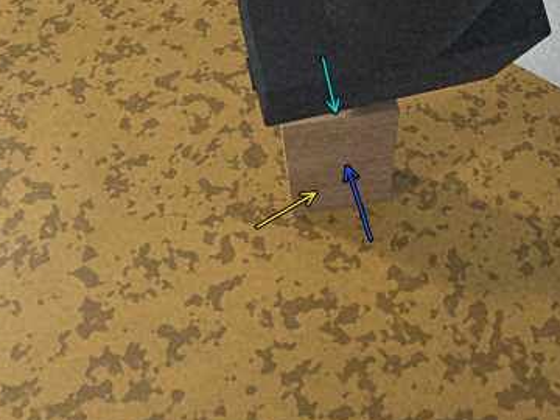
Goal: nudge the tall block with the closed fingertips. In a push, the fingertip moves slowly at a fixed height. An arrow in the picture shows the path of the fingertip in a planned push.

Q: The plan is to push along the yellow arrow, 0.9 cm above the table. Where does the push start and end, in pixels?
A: From (257, 226) to (315, 193)

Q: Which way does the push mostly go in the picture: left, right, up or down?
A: right

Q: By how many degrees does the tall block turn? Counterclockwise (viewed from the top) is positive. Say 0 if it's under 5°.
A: 0
